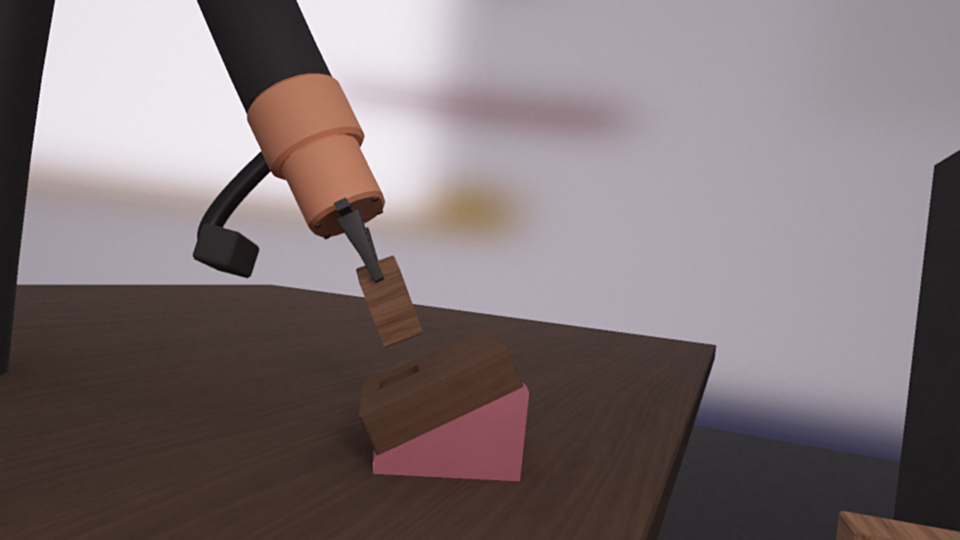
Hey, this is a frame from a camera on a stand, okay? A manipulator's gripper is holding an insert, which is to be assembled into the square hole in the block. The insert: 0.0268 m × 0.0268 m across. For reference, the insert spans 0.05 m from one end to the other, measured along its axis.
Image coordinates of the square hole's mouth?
(398, 376)
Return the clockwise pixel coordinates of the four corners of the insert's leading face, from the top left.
(382, 331), (415, 319), (421, 333), (386, 347)
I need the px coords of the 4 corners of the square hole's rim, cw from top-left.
(379, 380), (416, 363), (418, 371), (378, 389)
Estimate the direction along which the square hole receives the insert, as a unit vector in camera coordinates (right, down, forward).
[0.39, 0.92, 0.09]
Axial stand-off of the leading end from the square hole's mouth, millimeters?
24 mm
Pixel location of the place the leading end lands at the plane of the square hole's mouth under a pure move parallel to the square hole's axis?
(415, 364)
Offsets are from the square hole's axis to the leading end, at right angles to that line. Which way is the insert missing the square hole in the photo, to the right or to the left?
It's missing it to the right.
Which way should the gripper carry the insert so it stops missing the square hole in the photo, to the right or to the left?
It should carry it to the left.
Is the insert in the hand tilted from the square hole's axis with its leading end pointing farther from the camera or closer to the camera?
Farther
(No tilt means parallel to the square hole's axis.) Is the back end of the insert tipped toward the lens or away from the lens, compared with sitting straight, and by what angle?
Toward the lens, 19°
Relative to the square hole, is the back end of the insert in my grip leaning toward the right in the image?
Yes
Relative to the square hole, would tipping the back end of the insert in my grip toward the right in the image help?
No
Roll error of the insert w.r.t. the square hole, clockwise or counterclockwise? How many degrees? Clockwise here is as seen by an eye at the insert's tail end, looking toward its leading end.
0 degrees
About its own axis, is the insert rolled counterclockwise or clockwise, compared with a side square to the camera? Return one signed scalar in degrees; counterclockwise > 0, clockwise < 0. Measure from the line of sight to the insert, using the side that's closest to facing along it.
-1
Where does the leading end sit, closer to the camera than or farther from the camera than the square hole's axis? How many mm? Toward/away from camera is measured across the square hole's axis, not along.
Unclear from this view: probably between 4 mm farther and 20 mm farther. I'd look again from closer, or from another side.
